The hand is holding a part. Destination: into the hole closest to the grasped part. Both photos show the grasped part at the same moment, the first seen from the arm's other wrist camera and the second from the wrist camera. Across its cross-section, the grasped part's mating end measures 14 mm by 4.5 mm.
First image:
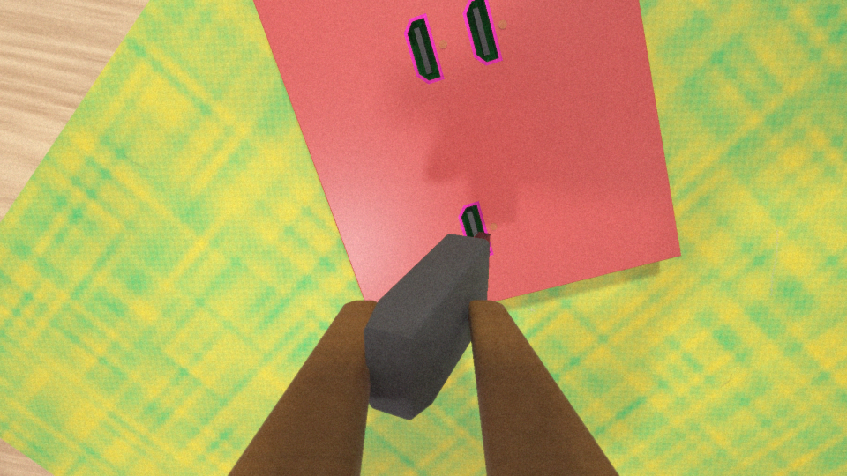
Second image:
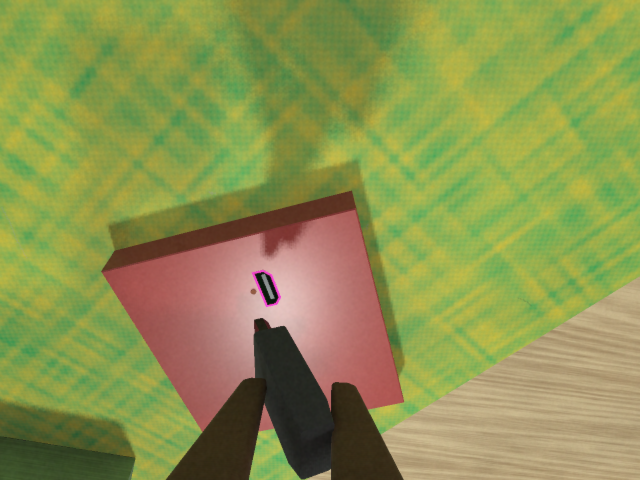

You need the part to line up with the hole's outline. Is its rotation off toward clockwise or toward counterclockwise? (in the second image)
It's off toward clockwise.
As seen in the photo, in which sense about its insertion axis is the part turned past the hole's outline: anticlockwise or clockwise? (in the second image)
clockwise
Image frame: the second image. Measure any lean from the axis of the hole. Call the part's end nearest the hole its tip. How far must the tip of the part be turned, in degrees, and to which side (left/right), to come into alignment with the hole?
19.9 degrees, right
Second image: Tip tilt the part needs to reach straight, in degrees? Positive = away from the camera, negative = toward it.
-7.5°
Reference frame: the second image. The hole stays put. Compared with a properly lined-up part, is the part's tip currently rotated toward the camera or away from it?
The tip is rotated 7.5° away from the camera.
